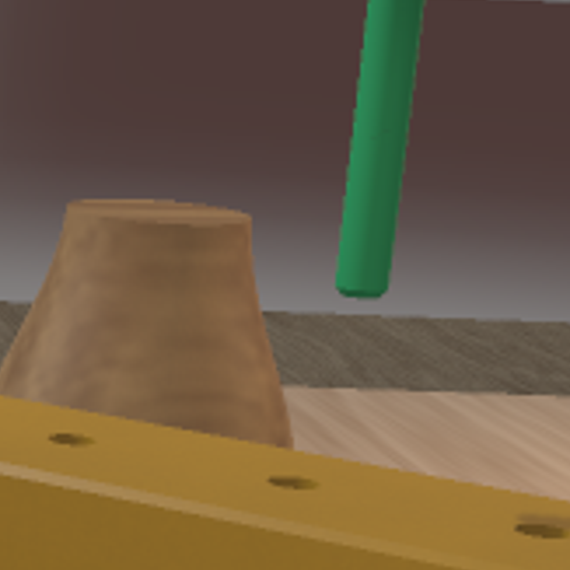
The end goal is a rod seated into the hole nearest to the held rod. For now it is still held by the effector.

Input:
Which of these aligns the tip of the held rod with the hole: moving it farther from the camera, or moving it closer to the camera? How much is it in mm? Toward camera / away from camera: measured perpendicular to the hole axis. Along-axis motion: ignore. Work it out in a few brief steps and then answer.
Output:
Leading end at [360, 296], hole at [293, 482]
Gap along the axis ≈ 19.9 mm
Pushed straight in, it lands at [331, 501]
Its miss has a component of 14.3 px closer to the camera
Scale that way ≈ 2.28 px/mm
Offset = 14.3 / 2.28 = 6.3 mm
Answer: Farther, 6.3 mm

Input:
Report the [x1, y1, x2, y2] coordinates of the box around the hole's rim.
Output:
[267, 476, 320, 489]

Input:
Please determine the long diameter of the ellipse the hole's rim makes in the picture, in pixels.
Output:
54 px

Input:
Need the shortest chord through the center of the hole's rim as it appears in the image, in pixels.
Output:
12 px
